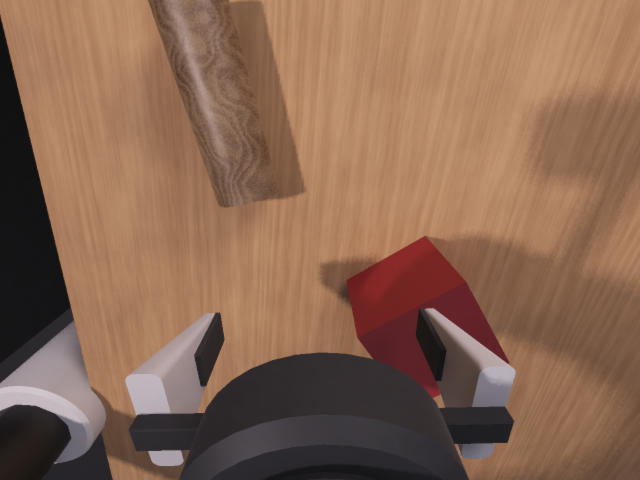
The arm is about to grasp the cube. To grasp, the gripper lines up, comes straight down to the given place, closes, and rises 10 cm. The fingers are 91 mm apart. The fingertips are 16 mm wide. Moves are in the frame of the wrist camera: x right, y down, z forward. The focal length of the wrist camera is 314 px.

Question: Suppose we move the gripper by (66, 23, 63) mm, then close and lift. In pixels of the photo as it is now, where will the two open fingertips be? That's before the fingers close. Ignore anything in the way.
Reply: (350, 334) and (485, 331)

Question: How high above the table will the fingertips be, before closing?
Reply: 32 mm

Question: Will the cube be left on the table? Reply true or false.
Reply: false

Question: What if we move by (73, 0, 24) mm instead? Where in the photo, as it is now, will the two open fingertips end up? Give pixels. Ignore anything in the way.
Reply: (370, 313) and (536, 310)

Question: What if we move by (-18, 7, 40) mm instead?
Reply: (212, 319) and (365, 315)

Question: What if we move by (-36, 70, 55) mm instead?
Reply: (192, 410) and (334, 407)

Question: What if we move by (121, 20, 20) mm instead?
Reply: (461, 352) and (631, 349)

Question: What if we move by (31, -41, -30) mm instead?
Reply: (281, 239) and (523, 234)
